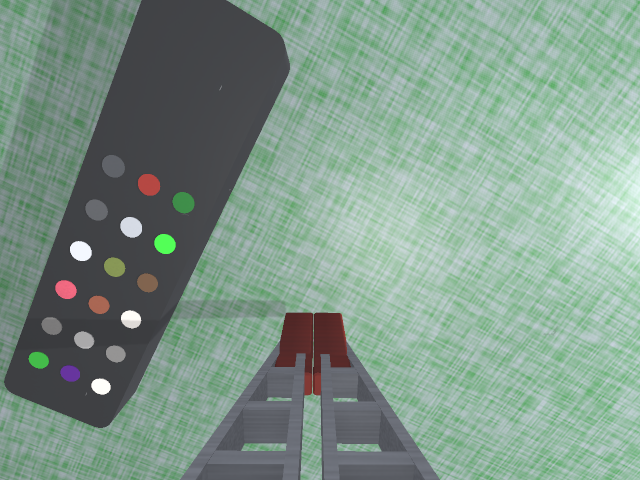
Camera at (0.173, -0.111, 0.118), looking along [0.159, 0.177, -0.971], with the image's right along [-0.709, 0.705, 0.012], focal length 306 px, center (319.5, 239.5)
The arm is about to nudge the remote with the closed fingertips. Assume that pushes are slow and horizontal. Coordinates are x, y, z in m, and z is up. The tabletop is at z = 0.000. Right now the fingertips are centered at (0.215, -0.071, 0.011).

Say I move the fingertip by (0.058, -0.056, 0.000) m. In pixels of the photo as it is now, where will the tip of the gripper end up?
(103, 325)

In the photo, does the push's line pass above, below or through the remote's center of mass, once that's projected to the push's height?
Below it

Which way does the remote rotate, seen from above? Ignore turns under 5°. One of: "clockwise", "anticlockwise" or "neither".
clockwise
